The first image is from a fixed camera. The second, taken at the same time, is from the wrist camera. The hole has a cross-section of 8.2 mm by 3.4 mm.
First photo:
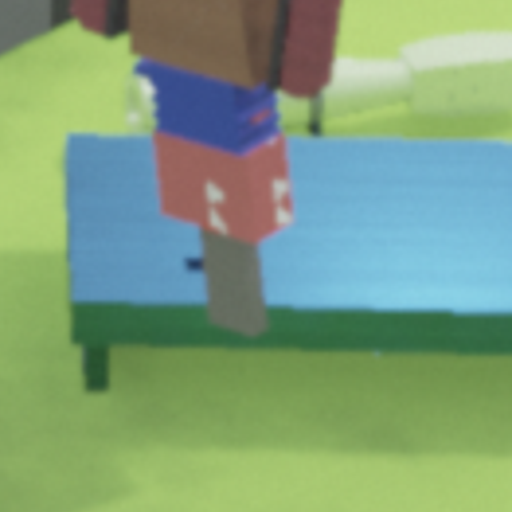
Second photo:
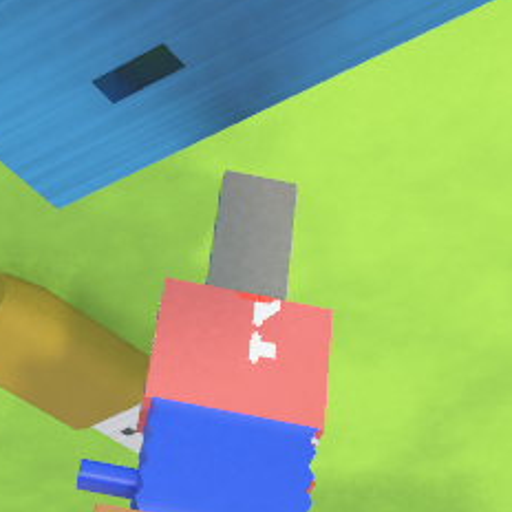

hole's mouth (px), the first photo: [218, 265]
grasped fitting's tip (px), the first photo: [238, 326]
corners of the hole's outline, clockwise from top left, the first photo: [184, 258], [251, 259], [253, 272], [185, 270]
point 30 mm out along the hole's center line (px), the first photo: [231, 45]
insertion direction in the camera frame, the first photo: [0.05, 0.88, 0.47]
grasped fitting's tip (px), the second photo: [258, 183]
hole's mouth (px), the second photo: [137, 74]
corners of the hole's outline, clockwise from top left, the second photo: [90, 81], [163, 42], [185, 66], [113, 103]
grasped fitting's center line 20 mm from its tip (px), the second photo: [236, 364]
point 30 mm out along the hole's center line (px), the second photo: [117, 356]
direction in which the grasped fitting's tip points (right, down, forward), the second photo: [0.13, -0.76, 0.63]
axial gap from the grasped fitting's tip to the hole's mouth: 0.9 mm
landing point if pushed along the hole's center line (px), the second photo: [258, 176]
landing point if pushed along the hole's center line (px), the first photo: [238, 333]
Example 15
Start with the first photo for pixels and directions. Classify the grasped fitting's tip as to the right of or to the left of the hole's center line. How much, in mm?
right, 2.8 mm
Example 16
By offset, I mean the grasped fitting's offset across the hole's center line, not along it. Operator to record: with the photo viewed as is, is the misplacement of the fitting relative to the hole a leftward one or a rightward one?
Rightward
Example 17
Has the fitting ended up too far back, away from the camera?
No
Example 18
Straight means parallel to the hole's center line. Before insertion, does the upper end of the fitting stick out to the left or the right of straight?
left
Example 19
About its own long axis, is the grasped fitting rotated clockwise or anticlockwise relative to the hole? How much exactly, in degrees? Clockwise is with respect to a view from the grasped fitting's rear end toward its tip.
clockwise, 43.9°
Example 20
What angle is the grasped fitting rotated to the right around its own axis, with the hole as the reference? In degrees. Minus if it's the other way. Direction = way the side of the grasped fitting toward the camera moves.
-43.9
